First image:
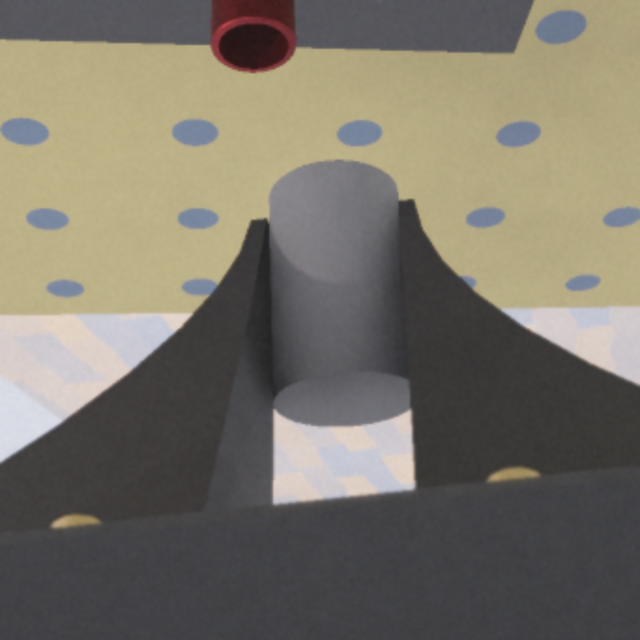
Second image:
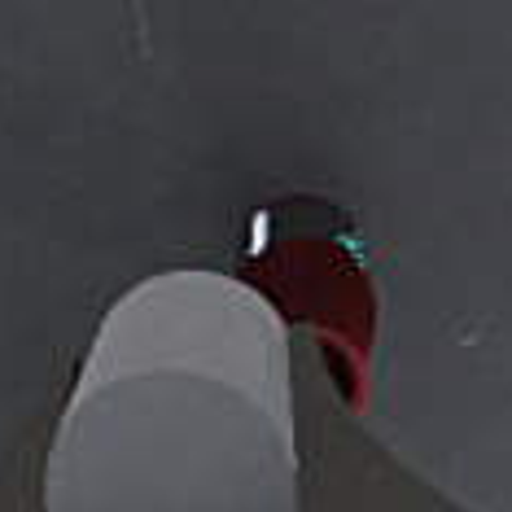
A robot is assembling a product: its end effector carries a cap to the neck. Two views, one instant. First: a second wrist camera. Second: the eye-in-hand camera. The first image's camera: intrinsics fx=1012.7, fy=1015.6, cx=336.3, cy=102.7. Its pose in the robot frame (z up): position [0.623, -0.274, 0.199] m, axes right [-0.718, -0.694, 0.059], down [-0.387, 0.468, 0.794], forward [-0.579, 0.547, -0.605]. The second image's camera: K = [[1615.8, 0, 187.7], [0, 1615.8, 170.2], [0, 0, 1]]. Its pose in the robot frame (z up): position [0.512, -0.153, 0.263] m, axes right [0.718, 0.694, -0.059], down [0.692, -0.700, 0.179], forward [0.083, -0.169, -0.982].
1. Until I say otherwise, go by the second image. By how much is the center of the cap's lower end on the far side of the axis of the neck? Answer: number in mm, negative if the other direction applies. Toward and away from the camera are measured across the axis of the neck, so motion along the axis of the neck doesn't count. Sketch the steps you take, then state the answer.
The second image: leading end at (193, 368), neck at (306, 384)
The first image: leading end at (333, 195), neck at (253, 46)
Let g be the gap along the axis, d the offset away from the second image's camera, and s the offset to the right in the second image
s ≈ -10.9 mm
In the second image it looks -1.8 mm out along the axis: 0.31 g + 0.95 d + 0.1 s = -1.8
In the first image it looks 20.8 mm out along the axis: 0.76 g - 0.65 d = 20.8
Solving: g = 20.9 mm, d = -7.6 mm
Final answer: -7.6

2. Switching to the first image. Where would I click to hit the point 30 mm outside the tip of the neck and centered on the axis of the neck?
(255, 225)

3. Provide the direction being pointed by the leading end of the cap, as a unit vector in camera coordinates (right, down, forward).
[-0.06, -0.79, 0.60]

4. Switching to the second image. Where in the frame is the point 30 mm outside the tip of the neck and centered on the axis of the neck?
(310, 494)

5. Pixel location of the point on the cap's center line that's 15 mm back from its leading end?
(182, 423)

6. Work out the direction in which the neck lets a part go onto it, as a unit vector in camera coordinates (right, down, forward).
[0.06, -0.18, 0.98]

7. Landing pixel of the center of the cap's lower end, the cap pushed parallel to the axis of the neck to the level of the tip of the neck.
(204, 307)

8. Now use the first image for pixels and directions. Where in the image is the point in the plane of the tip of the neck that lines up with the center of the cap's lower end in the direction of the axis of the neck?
(325, 78)
